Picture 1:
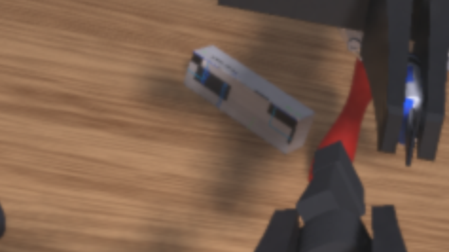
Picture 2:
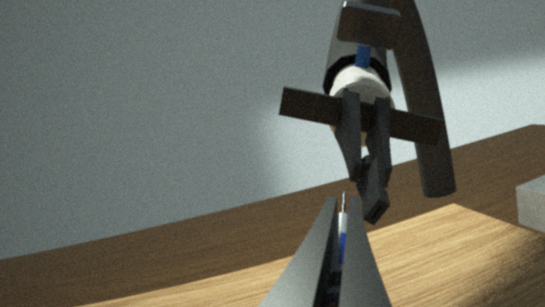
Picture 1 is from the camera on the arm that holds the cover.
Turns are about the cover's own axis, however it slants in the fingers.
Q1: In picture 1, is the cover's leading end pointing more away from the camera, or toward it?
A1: away
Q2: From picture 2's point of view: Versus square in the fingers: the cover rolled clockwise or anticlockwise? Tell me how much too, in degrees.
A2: clockwise, 21.8 degrees
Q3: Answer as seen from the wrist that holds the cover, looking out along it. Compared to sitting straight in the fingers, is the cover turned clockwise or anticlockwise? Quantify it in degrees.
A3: anticlockwise, 21.8 degrees
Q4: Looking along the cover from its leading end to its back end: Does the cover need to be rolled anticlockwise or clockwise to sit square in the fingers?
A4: anticlockwise
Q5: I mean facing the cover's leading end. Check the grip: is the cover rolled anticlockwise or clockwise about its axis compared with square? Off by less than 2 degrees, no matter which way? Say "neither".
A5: clockwise
